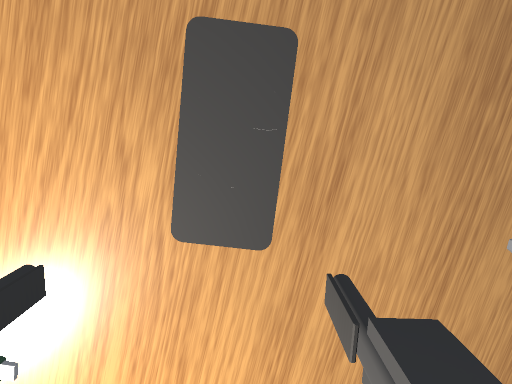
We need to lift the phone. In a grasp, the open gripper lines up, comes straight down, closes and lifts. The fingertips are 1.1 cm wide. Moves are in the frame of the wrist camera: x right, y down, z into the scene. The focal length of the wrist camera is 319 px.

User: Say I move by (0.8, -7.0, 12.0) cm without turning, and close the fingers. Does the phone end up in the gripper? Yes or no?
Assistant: Yes

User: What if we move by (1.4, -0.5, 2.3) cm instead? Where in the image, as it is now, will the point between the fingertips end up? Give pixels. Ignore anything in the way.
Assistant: (232, 257)

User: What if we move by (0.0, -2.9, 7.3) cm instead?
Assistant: (213, 198)

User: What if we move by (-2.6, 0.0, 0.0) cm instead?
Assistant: (111, 284)

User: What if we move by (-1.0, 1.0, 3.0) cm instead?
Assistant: (178, 288)
